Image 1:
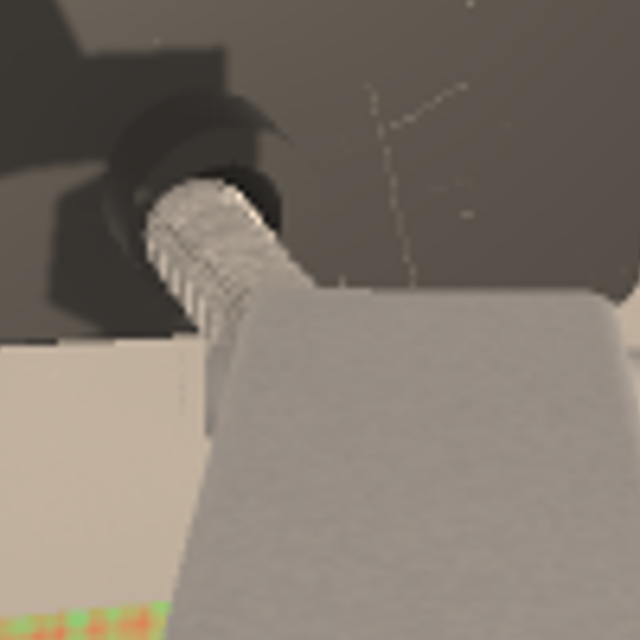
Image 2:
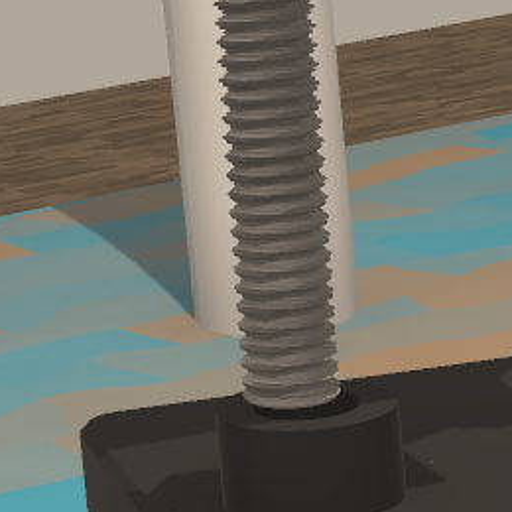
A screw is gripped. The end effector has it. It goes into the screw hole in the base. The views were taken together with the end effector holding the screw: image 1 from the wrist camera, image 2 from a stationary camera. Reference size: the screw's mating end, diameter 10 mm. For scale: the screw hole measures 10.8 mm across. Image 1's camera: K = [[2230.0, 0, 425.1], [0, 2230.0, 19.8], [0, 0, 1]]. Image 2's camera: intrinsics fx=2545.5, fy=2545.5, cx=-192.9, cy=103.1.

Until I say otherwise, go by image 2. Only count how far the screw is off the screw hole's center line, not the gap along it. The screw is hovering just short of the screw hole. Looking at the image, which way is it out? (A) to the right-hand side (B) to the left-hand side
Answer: B

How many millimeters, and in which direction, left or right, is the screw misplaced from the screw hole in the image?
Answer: 1 mm, left

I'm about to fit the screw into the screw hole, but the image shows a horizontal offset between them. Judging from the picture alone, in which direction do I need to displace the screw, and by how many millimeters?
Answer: Right, 1 mm.

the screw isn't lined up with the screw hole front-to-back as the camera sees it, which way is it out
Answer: back, away from the camera

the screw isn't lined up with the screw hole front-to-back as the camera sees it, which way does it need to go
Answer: forward, toward the camera

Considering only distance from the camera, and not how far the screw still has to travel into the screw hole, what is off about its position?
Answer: It is too far from the camera
